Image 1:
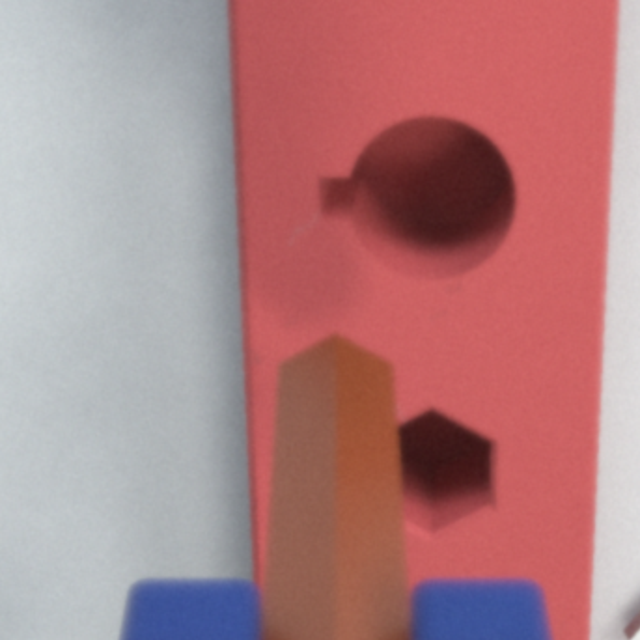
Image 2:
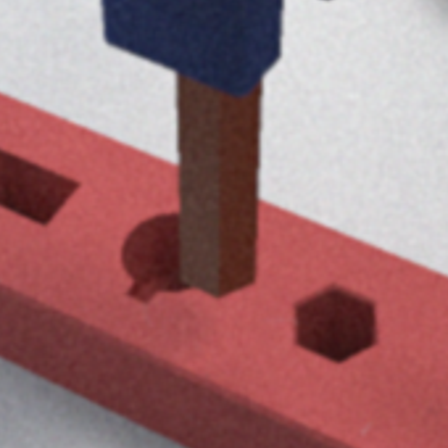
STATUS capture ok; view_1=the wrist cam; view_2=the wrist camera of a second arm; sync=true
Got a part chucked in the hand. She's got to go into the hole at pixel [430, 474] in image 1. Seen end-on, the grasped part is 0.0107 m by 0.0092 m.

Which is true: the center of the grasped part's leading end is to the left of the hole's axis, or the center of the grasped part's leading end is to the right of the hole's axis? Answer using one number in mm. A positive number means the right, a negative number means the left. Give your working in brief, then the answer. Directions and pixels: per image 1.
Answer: Tip at [335, 391], hole at [430, 474]
Gap along the axis ≈ 11.9 mm
Pushed straight in, it lands at [347, 336]
Its miss has a component of 101.9 px to the left
Scale that way ≈ 11.37 px/mm
Offset = 101.9 / 11.37 = 9.0 mm
=> -9.0
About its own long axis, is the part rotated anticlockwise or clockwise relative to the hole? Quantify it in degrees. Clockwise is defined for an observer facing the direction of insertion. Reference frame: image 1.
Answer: clockwise, 1°
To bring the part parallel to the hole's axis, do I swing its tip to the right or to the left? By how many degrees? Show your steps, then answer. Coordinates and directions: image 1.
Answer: Tip at [335, 391]
30 mm back along its center line: [335, 570]
If it were straight, that would be at [300, 568]
The difference has a component of 35.7 px to the right
At about 14.71 px/mm, that's 35.7 / 14.71 = 2.4 mm
Its rear end leans asin(2.4 / 30) = 5° that way, so its tip points to the left
=> right, 5°
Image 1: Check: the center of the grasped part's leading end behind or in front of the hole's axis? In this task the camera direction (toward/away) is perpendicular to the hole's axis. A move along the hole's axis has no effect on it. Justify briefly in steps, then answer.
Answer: Image 1: tip at [335, 391], hole at [430, 474]
Image 2: tip at [219, 268], hole at [336, 323]
Let g be the gap along the axis, d the offset away from image 1's camera, and s the offset to the right in image 1
s ≈ -9.0 mm
In image 1 it looks -6.1 mm out along the axis: 0.44 g + 0.9 d + 0.05 s = -6.1
In image 2 it looks 6.0 mm out along the axis: 0.58 g - 0.44 d + 0.69 s = 6.0
Solving: g = 11.9 mm, d = -12.1 mm
=> in front
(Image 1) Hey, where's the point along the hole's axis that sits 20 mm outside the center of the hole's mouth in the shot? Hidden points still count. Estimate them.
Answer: [420, 583]
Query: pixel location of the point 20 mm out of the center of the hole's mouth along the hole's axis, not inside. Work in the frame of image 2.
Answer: [341, 226]
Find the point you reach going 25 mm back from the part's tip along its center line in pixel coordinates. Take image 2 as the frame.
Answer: [219, 118]
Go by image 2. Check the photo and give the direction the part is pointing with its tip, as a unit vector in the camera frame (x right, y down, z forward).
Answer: [-0.03, 0.65, 0.76]
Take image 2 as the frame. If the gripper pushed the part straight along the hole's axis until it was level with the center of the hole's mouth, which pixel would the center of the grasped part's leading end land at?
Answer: [222, 324]
